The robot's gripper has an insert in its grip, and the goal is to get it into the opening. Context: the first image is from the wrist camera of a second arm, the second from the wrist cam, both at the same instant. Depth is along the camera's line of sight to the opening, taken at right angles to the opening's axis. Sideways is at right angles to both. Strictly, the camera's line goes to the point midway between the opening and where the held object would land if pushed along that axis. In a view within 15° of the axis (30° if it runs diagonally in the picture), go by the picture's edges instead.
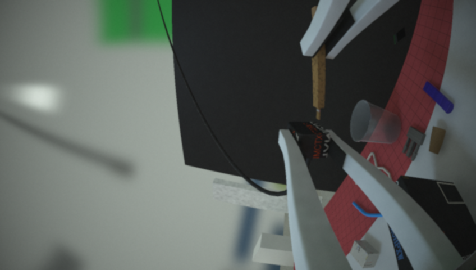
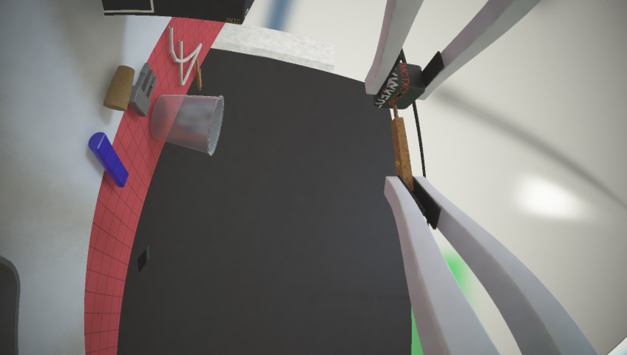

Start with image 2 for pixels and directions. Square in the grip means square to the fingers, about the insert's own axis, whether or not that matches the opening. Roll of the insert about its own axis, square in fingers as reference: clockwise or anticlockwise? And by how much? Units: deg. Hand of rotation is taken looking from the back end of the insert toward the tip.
Can't tell exactly from this view: somewhere between 26 deg clockwise and 27 deg anticlockwise. A closer look or another angle would help.
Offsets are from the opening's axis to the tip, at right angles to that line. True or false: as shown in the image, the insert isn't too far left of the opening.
False
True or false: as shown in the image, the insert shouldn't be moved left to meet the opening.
True
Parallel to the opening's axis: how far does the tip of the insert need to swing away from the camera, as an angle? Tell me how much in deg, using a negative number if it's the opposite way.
2
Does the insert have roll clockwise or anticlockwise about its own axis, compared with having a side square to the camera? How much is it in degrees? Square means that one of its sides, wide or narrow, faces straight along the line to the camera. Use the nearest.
Unclear from this view: probably between 85 deg clockwise and 16 deg clockwise. A closer look or another angle would help.
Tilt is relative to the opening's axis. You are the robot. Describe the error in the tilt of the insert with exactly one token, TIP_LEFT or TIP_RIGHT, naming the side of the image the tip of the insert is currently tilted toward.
TIP_LEFT
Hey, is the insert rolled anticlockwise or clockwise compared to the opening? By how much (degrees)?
Unclear from this view: probably between 30 deg clockwise and 23 deg anticlockwise. A closer look or another angle would help.
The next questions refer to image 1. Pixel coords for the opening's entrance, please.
[312, 129]
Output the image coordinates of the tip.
[318, 119]
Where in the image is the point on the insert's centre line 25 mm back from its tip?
[318, 81]
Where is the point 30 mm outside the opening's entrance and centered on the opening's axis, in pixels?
[316, 84]
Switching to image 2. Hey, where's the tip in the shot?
[394, 106]
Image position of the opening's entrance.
[399, 95]
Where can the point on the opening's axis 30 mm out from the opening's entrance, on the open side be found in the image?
[404, 144]
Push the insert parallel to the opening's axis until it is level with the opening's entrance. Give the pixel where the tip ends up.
[393, 95]
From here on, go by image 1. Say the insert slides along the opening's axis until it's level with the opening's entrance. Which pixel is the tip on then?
[316, 129]
